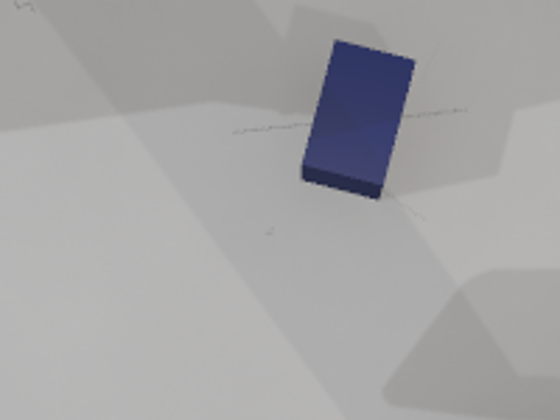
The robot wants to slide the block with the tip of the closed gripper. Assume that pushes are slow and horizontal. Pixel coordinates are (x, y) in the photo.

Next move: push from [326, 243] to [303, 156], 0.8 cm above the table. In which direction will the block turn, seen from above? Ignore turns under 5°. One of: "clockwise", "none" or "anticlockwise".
clockwise
